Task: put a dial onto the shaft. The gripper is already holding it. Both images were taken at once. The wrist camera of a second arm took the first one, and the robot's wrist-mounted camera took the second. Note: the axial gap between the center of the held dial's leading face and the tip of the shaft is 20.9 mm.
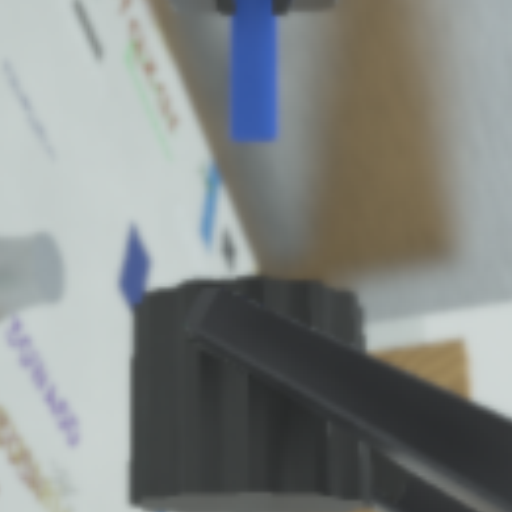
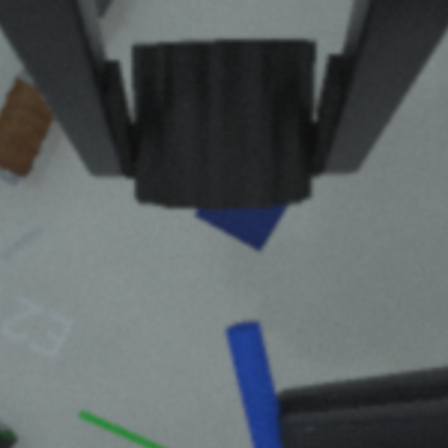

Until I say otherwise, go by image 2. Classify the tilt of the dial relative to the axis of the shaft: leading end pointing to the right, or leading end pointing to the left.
left

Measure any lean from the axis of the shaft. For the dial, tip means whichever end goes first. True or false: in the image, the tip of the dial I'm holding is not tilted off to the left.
False

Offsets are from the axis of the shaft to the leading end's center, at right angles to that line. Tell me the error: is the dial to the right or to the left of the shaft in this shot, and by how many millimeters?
To the right, 1.5 millimeters

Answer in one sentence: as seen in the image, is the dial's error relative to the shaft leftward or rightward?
Its error is rightward.

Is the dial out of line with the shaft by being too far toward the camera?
No
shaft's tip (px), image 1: [254, 138]
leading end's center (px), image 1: [247, 307]
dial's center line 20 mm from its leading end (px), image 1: [249, 474]
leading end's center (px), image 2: [222, 198]
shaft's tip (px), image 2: [242, 326]
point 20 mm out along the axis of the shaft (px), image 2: [214, 206]
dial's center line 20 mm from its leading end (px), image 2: [222, 67]
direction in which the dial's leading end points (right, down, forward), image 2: [0.02, 0.97, 0.26]
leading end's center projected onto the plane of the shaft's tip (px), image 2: [251, 322]
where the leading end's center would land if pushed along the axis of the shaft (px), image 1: [246, 136]

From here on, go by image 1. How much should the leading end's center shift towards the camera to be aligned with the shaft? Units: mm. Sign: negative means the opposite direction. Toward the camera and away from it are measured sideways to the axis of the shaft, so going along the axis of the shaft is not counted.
-1.5

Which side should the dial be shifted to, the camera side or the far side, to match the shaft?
The far side, 1.5 mm.

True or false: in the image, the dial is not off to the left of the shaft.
False

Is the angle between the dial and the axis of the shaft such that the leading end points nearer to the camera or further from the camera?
further

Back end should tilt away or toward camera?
away
